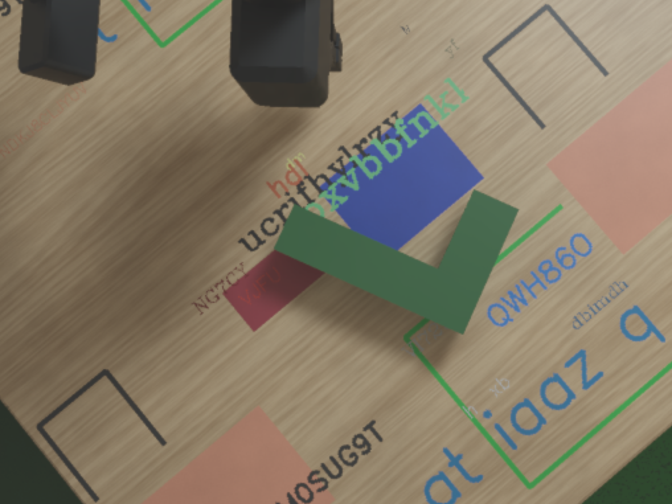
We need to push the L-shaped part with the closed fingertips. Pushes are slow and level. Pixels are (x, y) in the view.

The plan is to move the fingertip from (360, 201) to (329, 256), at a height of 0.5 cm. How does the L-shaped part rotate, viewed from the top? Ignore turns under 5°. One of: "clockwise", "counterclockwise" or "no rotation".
counterclockwise

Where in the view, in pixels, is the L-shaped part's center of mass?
(408, 261)

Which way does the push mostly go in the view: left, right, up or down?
down
